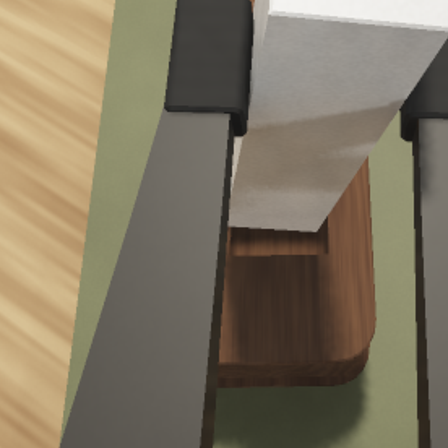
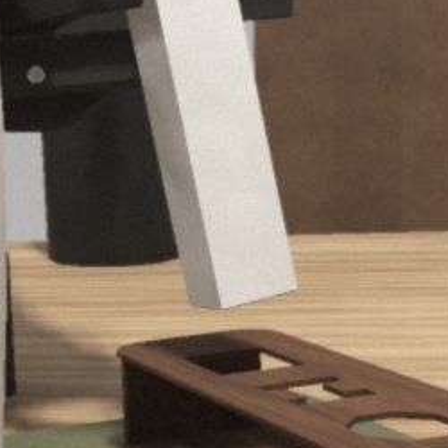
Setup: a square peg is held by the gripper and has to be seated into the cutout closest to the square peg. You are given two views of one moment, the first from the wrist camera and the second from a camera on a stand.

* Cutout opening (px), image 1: (279, 207)
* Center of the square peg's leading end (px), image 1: (273, 184)
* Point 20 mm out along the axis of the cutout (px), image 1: (276, 175)
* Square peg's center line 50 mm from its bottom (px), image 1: (300, 111)
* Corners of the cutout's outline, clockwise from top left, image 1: (232, 163), (326, 162), (328, 254), (229, 255)
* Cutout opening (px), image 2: (241, 360)
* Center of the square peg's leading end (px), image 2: (242, 298)
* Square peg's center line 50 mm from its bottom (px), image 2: (202, 105)
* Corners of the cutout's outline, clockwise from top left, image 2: (179, 357), (260, 347), (306, 363), (221, 375)
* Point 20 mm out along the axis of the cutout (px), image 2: (239, 283)
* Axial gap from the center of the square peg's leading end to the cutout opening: 15.9 mm
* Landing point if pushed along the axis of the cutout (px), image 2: (244, 360)
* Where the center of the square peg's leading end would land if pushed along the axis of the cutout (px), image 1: (275, 208)
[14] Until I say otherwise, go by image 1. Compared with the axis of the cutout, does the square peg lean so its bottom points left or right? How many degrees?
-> Left, 7°
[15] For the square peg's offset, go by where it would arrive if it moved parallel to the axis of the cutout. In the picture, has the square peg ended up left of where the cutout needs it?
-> Yes
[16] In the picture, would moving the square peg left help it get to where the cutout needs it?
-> No
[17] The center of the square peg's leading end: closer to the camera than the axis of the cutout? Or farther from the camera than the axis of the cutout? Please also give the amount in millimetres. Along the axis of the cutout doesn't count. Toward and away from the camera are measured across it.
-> Closer, 0.2 mm
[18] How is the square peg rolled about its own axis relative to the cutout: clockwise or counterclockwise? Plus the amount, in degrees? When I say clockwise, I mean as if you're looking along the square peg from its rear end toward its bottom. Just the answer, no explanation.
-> Clockwise, 2°
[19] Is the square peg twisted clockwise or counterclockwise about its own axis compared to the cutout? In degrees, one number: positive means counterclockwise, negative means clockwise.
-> -2
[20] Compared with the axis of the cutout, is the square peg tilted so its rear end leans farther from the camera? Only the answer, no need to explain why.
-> No
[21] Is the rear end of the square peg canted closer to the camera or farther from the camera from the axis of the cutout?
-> Closer
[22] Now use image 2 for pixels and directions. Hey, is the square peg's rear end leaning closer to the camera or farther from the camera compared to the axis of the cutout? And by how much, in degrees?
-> Farther, 3°
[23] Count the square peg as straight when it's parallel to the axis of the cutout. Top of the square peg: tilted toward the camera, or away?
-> Away
